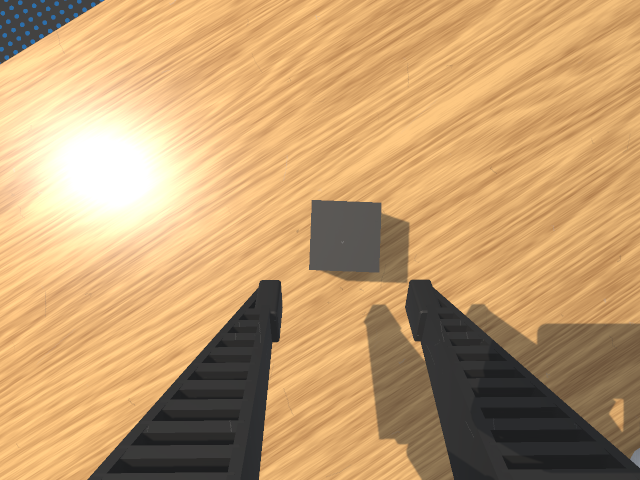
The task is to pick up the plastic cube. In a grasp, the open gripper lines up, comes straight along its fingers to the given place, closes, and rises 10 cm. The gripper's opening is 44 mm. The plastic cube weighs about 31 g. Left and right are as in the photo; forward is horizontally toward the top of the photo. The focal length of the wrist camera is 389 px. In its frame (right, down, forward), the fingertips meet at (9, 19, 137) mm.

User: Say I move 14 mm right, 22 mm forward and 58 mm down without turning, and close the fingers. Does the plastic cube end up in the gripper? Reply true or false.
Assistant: false

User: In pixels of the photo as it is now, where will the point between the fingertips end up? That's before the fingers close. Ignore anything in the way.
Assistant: (364, 237)

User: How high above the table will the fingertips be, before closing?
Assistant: 18 mm
